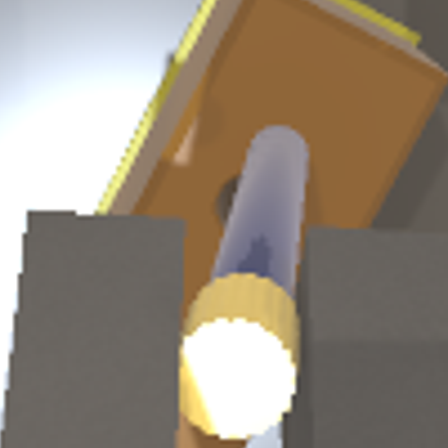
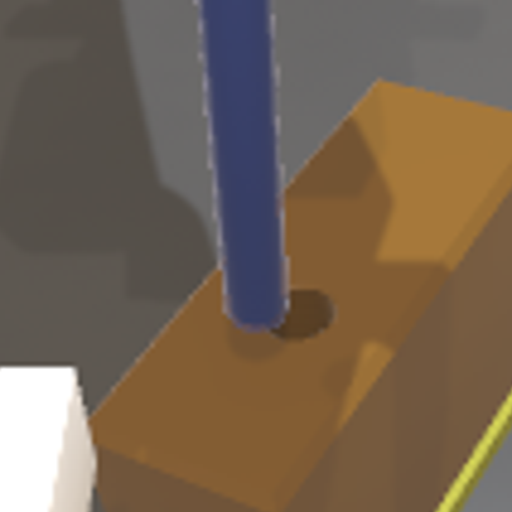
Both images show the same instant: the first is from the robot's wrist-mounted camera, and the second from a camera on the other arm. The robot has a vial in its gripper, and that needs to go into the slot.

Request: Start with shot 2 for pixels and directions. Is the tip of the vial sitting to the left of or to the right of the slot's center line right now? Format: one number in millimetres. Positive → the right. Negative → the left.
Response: -5.5
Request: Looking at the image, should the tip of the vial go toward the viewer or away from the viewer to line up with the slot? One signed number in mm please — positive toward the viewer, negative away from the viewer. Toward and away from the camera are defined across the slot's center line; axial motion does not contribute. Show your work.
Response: Shot 2: leading end at x=257, y=312, slot at x=298, y=311
Shot 1: leading end at x=278, y=153, slot at x=251, y=207
Let g be the gap along the axis, d the offset away from shot 2's camera, and s the offset to the right in shot 2
s ≈ -5.5 mm
In shot 2 it looks 1.0 mm out along the axis: 0.72 g + 0.69 d + 0.01 s = 1.0
In shot 1 it looks -6.5 mm out along the axis: 0.24 g + 0.97 d - 0.01 s = -6.5
Solving: g = 10.4 mm, d = -9.3 mm
Answer: -9.3
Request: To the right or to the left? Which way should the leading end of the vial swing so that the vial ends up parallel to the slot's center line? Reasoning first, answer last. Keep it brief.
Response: Leading end at x=257, y=312
30 mm back along its center line: x=243, y=130
If it were straight, that would be at x=215, y=130
The difference has a component of 28.2 px to the right
At about 8.57 px/mm, that's 28.2 / 8.57 = 3.3 mm
Its tail end leans asin(3.3 / 30) = 6° that way, so its leading end points to the left
Answer: Right
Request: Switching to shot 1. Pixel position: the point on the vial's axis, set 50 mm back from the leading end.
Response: x=261, y=241
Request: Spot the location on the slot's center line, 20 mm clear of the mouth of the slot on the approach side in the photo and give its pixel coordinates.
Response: x=259, y=241
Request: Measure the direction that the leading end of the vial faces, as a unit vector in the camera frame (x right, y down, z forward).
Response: [0.13, -0.24, 0.96]
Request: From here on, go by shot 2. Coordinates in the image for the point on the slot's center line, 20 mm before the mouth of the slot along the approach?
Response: x=276, y=203
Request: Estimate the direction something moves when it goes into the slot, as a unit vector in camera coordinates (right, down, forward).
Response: [0.10, 0.71, 0.70]
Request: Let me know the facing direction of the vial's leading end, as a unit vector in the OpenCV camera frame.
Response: [-0.01, 0.71, 0.70]
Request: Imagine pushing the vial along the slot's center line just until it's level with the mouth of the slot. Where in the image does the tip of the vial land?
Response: x=270, y=366
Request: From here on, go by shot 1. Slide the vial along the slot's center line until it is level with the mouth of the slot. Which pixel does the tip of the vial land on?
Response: x=273, y=139
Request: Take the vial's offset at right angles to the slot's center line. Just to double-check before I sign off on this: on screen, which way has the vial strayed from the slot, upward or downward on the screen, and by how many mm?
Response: Upward, 10.4 mm
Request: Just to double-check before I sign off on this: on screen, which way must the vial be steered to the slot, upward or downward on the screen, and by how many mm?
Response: Downward, 10.4 mm
